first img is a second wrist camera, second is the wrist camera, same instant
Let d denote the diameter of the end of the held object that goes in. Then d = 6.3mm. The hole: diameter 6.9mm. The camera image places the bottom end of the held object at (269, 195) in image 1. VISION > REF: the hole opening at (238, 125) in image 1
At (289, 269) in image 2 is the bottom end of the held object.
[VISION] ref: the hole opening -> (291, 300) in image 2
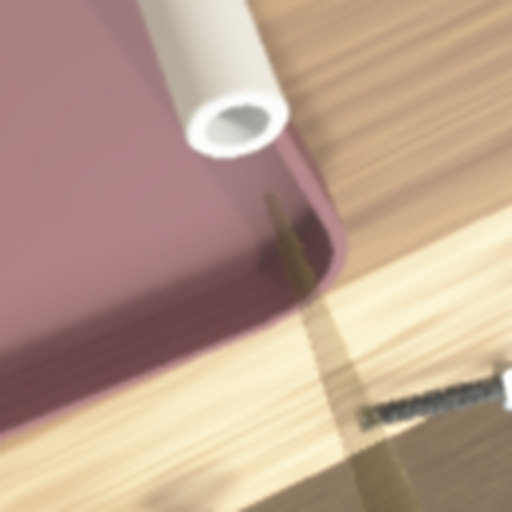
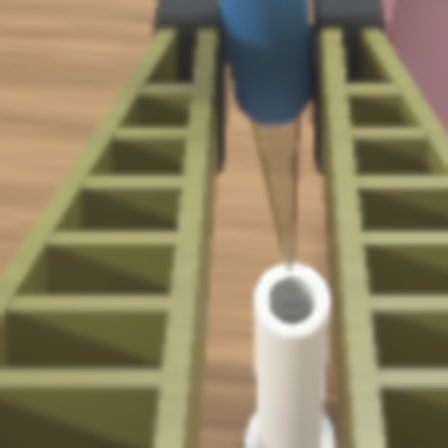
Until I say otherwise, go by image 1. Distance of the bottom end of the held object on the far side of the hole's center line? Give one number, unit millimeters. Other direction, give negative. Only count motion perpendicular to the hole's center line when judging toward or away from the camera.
0.3
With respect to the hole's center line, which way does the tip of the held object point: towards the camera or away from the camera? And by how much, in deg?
5 degrees away
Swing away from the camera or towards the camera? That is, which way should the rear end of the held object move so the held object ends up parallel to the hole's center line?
away
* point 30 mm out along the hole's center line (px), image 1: (331, 376)
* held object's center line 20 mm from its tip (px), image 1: (331, 356)
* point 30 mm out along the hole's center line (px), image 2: (293, 197)
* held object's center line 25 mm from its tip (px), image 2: (282, 196)
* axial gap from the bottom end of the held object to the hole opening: 8.8 mm
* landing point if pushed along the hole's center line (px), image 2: (289, 296)
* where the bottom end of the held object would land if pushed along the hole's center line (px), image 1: (243, 125)
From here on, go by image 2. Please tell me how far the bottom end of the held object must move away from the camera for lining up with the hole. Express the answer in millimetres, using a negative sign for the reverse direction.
-0.4
